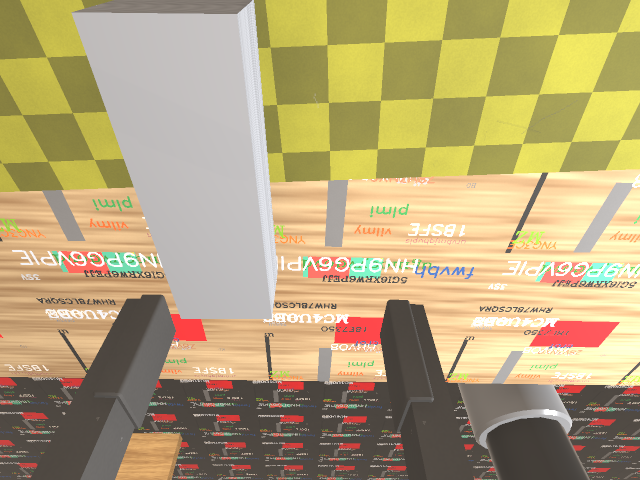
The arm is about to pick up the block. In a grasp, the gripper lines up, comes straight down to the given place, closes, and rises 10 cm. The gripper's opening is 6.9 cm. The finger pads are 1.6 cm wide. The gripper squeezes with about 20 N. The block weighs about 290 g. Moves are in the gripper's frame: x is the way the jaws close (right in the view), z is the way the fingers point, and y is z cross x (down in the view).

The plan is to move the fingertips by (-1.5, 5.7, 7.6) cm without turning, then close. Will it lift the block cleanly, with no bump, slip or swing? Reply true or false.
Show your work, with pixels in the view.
Open fingertips: (206, 273) and (324, 276)
Their height above the table: 2.3 cm
Way in: a finger hits the block at (195, 284).
Answer: false

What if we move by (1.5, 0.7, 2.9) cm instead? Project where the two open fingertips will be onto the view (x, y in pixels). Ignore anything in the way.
(235, 268) and (406, 272)

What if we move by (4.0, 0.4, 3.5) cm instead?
(299, 255) and (466, 259)

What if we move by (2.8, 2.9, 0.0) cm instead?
(263, 364) and (445, 367)
